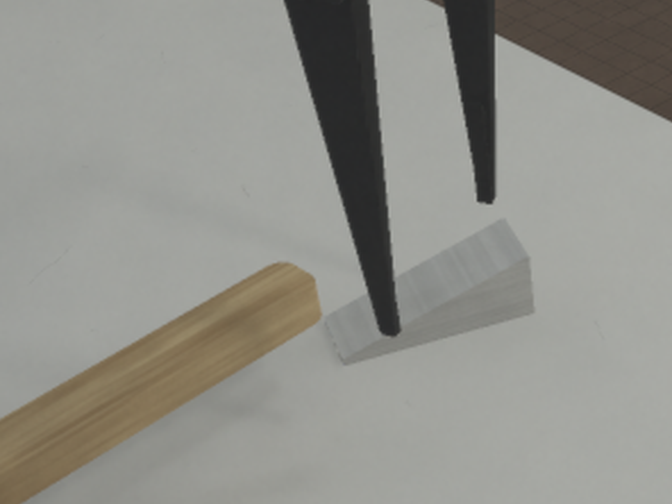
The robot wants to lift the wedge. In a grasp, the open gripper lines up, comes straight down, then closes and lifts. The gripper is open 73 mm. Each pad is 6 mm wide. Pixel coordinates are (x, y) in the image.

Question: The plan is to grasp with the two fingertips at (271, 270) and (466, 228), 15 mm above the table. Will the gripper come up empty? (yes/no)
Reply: yes
